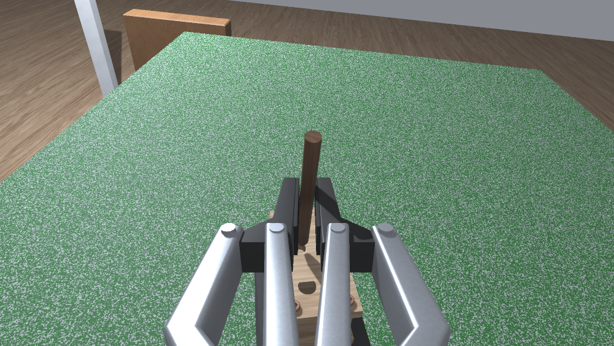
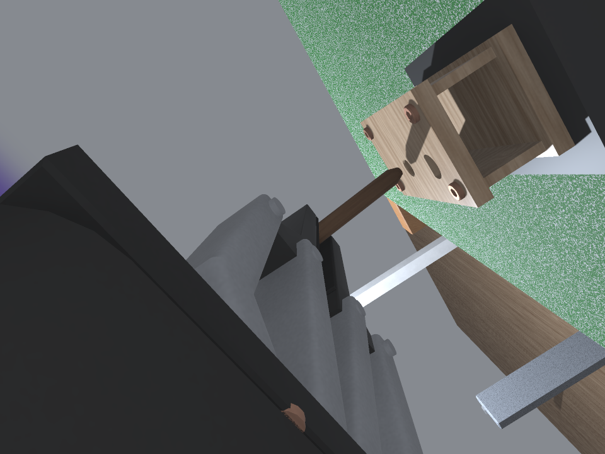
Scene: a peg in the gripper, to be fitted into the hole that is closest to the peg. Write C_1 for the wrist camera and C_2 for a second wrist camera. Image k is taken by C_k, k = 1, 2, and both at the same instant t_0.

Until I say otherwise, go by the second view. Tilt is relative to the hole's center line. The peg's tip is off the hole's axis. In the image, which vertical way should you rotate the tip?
Down
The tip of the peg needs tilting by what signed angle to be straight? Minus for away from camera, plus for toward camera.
+11°
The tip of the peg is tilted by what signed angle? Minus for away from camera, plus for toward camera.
-11°
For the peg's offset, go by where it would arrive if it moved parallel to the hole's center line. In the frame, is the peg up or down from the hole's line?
It's up from the line in the frame.
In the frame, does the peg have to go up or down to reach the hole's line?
It has to go down in the frame.
